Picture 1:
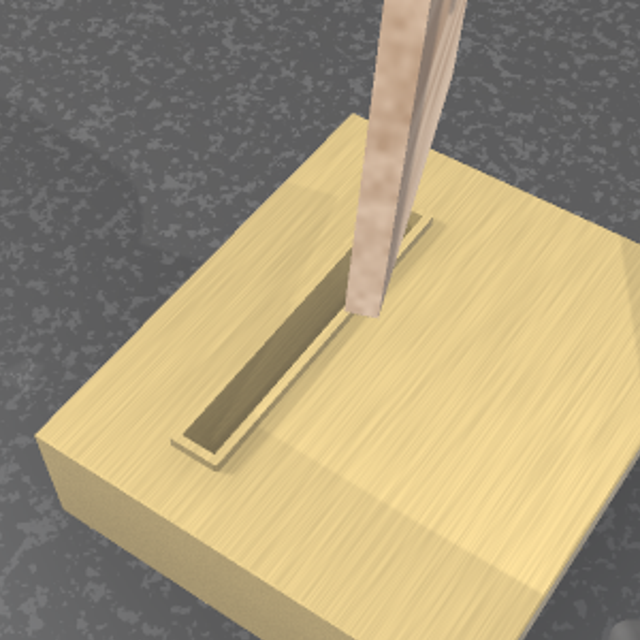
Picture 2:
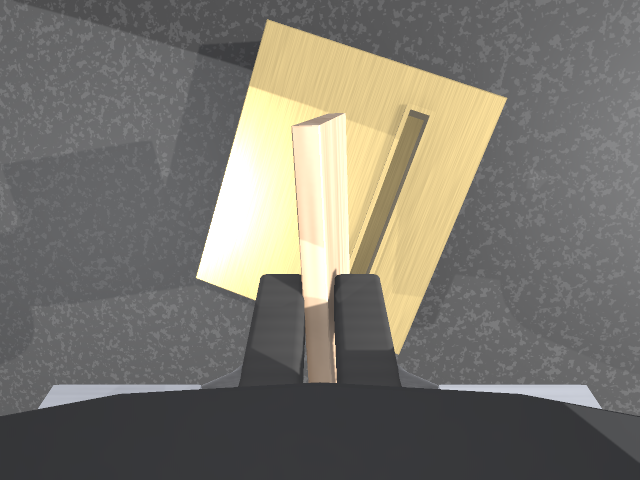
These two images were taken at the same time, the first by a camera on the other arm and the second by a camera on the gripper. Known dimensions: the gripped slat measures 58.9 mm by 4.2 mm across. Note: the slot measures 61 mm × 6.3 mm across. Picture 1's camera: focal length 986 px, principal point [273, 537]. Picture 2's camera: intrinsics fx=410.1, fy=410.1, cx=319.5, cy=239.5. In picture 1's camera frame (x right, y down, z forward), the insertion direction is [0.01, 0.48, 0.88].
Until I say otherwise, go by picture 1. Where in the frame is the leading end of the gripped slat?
[404, 180]
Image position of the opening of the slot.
[310, 318]
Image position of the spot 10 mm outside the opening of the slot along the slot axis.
[312, 275]
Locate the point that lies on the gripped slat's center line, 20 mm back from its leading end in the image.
[429, 36]
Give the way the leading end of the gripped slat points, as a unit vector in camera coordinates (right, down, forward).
[-0.04, 0.59, 0.81]
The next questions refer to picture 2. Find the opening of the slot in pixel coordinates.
[385, 205]
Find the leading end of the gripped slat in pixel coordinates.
[340, 229]
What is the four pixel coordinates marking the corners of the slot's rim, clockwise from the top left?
[410, 109], [429, 115], [362, 291], [345, 285]
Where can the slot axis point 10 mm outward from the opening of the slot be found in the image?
[385, 208]
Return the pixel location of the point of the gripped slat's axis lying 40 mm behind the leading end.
[317, 300]
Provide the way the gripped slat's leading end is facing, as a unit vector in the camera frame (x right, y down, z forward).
[0.15, -0.33, 0.93]
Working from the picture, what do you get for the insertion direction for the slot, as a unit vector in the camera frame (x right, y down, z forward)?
[0.14, -0.19, 0.97]
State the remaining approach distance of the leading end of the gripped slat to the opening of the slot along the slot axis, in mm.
28.6 mm
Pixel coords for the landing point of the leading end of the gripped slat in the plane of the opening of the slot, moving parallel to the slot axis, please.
[348, 215]
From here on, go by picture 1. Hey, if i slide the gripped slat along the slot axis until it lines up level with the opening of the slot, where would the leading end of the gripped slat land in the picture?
[386, 318]
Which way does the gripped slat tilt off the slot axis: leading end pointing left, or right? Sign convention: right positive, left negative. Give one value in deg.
-2
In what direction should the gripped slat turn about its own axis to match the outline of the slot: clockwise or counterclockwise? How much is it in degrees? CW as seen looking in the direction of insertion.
clockwise, 20 degrees
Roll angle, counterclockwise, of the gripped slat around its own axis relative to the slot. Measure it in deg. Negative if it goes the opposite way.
20
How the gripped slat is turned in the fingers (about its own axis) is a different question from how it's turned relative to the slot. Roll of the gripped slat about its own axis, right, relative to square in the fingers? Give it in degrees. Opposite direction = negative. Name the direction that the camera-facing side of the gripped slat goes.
3
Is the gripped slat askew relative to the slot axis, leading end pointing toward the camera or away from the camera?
toward
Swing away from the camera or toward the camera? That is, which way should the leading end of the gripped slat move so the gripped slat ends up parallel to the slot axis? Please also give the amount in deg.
away, 8 degrees
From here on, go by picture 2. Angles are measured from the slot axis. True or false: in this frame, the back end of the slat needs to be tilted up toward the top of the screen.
True
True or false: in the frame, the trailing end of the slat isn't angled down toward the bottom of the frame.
False
